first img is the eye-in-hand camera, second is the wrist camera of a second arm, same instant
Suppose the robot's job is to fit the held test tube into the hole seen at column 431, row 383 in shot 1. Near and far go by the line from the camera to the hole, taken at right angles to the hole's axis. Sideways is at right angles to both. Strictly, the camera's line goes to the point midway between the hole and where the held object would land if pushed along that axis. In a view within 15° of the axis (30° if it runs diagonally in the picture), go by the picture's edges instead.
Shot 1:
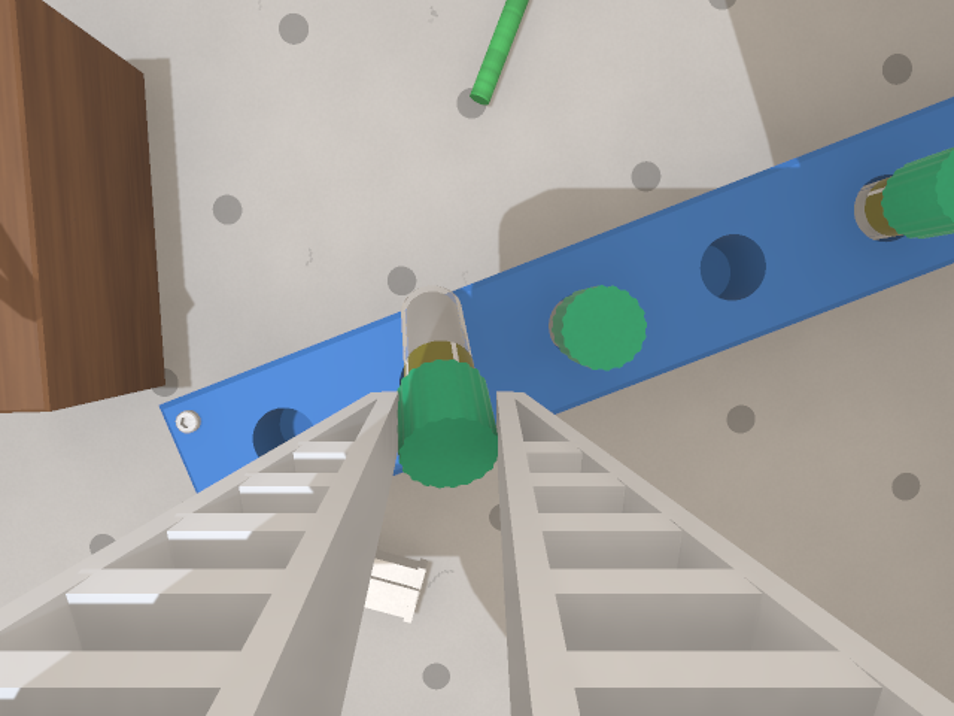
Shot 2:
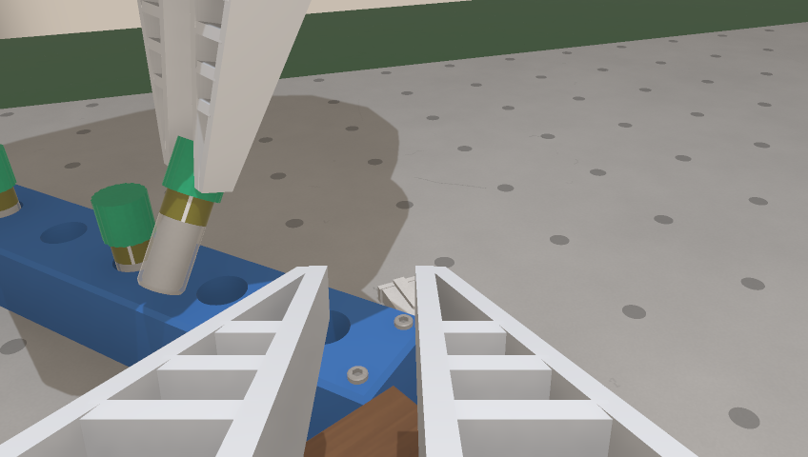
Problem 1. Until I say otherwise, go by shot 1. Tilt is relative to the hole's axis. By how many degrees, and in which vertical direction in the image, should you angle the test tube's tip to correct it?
33° down
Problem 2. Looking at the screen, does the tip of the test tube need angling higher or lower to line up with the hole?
Lower
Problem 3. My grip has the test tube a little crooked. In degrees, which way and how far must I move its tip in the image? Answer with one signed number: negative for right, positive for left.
-8°
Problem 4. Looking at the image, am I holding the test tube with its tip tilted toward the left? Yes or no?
Yes
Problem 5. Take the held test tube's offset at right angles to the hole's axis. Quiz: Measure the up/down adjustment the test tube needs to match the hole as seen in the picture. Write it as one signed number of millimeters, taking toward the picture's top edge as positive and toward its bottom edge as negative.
-15 mm
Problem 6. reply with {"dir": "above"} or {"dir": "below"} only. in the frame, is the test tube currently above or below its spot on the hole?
{"dir": "above"}
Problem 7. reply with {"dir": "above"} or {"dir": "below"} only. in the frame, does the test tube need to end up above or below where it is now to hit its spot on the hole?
{"dir": "below"}
